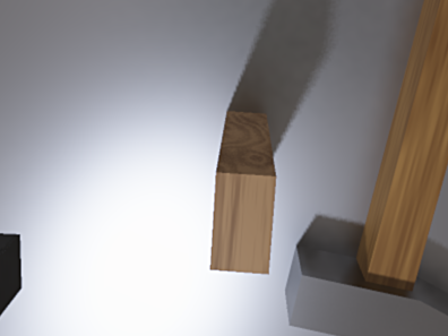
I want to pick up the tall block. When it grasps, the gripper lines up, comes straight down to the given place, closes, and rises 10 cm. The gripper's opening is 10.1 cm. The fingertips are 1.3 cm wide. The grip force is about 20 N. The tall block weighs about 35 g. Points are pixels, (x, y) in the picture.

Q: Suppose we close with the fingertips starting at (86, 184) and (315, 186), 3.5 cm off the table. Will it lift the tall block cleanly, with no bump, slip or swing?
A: Yes
